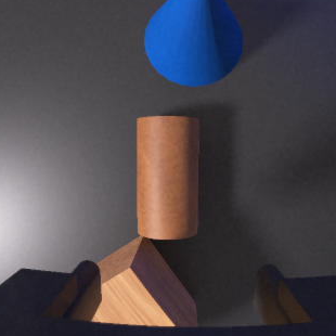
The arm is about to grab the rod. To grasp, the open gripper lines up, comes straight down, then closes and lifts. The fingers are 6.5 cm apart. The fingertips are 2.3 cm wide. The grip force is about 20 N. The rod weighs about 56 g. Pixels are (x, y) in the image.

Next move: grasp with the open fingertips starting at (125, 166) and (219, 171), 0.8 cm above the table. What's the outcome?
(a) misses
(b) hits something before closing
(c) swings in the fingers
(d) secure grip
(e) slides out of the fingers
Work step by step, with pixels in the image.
Way in: clear.
The fingers overlap it by 3.2 cm from their tips.
Width at the pads: 3.9 cm
Once gripped, the pads press on it head-on.
Weight: about 56 g
Center of mass: (167, 176), 0.4 cm horizontally from the middle of where it's gripped
The pads can hold that.
Answer: d
